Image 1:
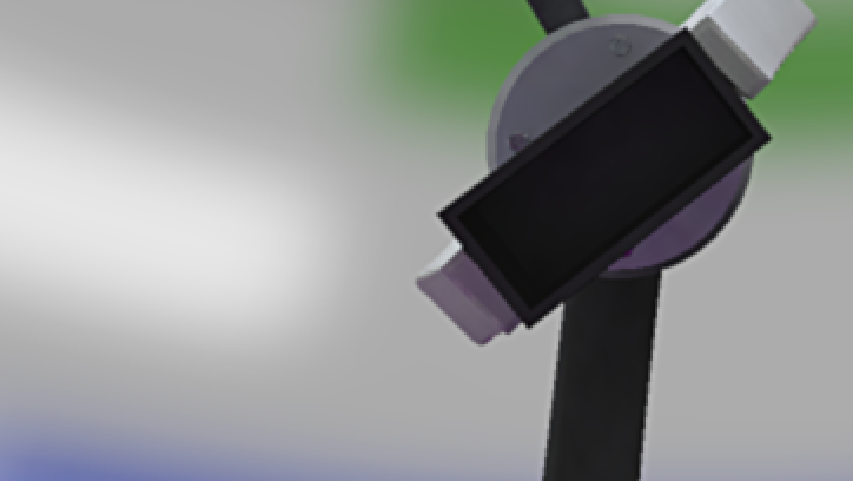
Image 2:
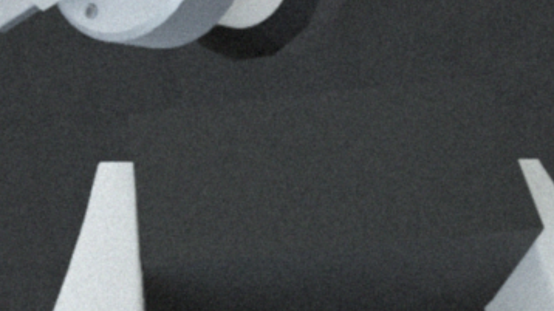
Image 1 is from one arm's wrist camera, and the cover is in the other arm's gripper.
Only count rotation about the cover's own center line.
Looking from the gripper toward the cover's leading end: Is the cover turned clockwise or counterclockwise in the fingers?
counterclockwise
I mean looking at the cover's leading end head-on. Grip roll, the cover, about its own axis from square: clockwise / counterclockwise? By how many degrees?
clockwise, 6 deg
